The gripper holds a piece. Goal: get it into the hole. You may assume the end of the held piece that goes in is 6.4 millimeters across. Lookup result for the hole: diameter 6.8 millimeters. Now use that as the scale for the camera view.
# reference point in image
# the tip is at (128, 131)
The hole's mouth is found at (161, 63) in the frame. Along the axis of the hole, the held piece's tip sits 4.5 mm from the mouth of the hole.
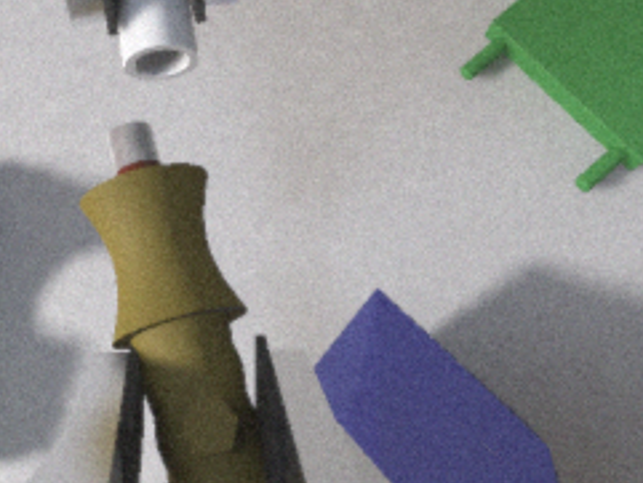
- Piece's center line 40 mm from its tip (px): (205, 421)
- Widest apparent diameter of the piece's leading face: 46 px
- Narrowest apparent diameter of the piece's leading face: 18 px
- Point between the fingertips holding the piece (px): (199, 377)
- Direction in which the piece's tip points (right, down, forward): [-0.26, -0.90, 0.36]
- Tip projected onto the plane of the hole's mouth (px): (125, 102)
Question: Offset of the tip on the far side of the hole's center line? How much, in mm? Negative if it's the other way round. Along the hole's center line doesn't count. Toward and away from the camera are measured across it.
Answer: +10.4
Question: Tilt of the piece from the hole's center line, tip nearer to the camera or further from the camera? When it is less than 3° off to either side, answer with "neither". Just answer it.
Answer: neither
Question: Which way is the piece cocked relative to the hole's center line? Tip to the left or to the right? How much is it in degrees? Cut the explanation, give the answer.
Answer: Left, 8°
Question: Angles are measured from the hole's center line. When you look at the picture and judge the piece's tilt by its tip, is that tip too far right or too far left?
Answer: The tip is too far left.
